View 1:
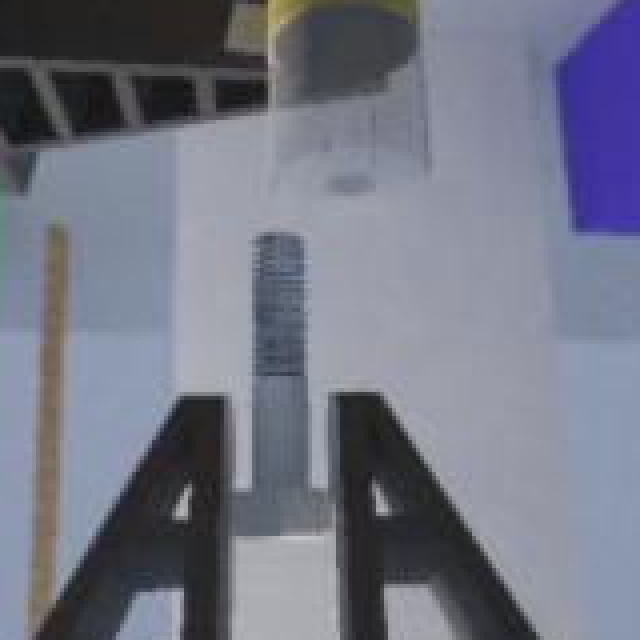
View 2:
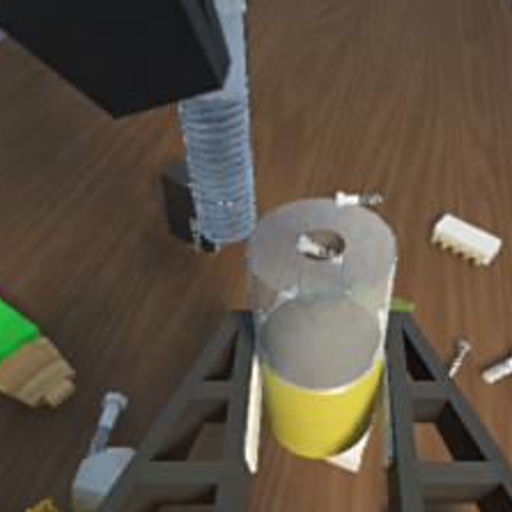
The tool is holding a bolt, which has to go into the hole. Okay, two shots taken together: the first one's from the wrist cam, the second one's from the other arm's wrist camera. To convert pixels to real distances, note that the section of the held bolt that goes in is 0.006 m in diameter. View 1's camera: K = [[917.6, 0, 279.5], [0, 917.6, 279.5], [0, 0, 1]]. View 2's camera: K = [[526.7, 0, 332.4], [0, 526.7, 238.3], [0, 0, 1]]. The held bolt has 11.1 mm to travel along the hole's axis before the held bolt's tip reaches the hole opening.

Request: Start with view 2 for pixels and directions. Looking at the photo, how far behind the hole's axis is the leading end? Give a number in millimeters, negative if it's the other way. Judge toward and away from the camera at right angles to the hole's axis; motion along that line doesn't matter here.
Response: -8
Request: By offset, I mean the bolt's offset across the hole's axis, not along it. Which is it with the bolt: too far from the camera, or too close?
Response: Too close to the camera, 8 mm.
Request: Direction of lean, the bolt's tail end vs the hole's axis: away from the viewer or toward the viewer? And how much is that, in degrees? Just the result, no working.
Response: 0°
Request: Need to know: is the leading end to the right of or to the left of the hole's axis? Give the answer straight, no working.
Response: left
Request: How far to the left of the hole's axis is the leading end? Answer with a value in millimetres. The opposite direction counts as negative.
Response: 11
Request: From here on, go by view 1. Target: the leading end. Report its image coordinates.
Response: (278, 240)
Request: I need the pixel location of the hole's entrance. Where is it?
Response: (351, 185)
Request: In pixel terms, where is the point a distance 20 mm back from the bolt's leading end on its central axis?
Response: (280, 426)
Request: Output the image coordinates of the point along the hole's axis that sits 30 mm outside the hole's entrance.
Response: (362, 430)
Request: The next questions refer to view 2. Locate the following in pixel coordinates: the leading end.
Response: (227, 224)
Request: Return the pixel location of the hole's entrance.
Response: (321, 244)
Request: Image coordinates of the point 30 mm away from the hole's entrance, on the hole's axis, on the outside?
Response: (322, 6)
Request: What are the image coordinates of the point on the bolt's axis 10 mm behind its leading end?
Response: (218, 141)
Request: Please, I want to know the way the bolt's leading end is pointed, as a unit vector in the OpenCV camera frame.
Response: [-0.05, 0.74, 0.67]
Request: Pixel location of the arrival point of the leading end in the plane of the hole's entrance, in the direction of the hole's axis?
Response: (238, 296)
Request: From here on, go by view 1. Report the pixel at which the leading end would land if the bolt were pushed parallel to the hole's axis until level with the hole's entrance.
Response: (276, 148)
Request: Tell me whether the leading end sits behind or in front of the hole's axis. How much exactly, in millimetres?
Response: in front, 10 mm
